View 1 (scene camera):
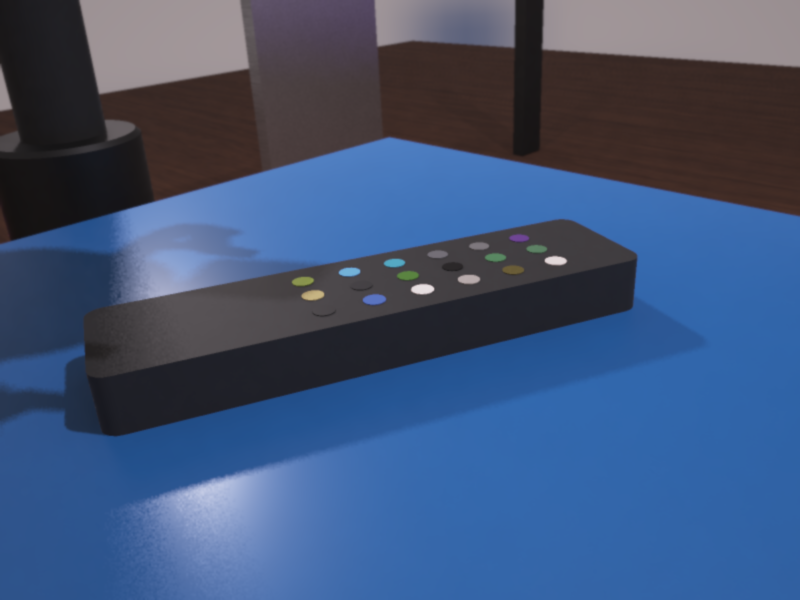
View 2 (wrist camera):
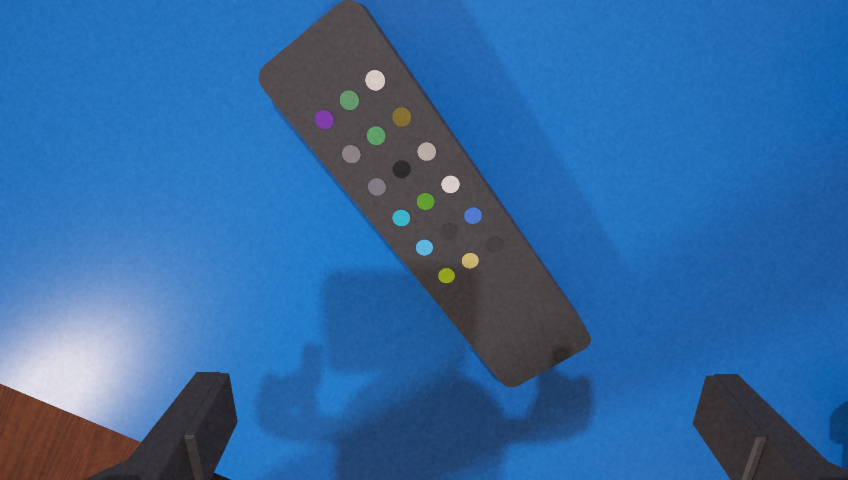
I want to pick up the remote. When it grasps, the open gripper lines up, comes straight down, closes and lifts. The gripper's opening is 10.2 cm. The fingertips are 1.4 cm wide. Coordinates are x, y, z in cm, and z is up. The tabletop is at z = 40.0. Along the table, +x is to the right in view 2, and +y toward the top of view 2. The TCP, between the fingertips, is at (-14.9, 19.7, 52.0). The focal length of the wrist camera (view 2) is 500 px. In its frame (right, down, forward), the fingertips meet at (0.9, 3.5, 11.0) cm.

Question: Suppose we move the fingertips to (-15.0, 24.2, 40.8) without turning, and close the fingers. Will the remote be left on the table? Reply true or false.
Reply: true

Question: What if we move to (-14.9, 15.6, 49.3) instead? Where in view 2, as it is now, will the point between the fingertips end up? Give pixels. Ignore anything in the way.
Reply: (454, 445)

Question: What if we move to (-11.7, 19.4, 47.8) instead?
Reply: (560, 310)

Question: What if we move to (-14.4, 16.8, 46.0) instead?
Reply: (462, 347)

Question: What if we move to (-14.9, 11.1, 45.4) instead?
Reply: (446, 455)

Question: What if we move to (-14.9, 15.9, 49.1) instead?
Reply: (454, 433)

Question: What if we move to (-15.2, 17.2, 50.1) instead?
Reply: (443, 424)
